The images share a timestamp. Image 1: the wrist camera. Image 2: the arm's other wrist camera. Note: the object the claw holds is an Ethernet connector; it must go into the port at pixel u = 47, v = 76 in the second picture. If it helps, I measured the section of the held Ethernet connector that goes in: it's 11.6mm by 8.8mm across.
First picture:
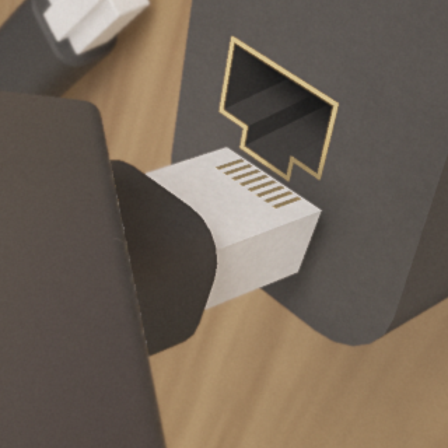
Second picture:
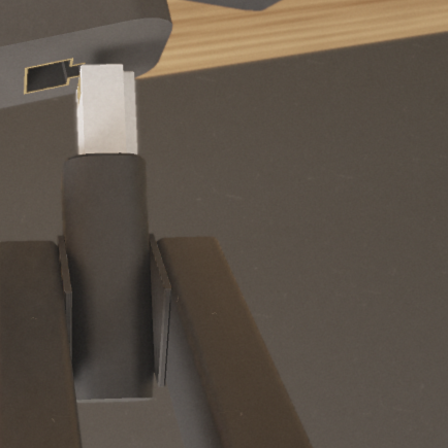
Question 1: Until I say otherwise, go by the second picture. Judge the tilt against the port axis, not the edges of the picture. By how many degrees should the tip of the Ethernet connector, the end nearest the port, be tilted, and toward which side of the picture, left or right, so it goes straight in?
10° to the left

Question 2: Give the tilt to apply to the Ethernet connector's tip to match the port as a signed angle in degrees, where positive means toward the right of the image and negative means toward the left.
-10°

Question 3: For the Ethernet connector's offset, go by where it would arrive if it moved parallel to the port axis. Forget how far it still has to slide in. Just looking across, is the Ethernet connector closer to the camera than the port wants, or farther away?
closer

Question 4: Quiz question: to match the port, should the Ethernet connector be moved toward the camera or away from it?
Away from it

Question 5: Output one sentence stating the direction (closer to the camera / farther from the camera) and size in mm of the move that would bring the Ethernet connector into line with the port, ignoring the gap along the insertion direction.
Move it 2.2 mm farther from the camera.

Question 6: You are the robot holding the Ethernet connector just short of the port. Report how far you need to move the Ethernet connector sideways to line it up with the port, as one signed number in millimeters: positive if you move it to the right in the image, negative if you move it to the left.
-8.3 mm

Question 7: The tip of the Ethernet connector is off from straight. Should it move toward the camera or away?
toward

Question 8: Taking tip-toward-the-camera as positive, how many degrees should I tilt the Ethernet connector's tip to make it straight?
3 degrees
